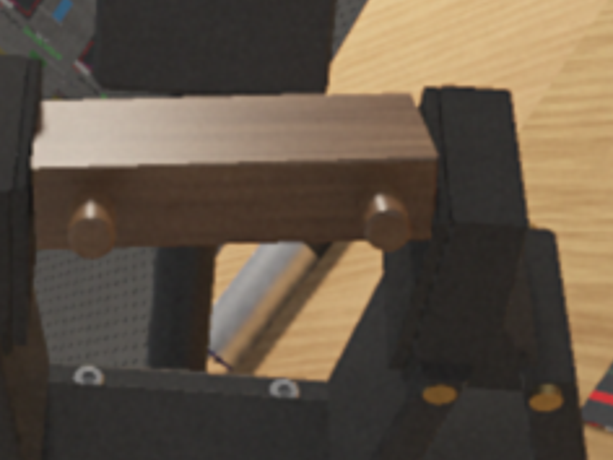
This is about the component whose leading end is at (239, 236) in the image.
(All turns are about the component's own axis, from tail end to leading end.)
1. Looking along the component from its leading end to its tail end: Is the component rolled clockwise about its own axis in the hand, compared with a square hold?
No
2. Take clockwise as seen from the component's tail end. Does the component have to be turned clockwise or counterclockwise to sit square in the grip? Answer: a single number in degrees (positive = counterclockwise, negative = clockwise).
5
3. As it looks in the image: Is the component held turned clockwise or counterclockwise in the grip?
Counterclockwise
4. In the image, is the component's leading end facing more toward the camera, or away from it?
Toward
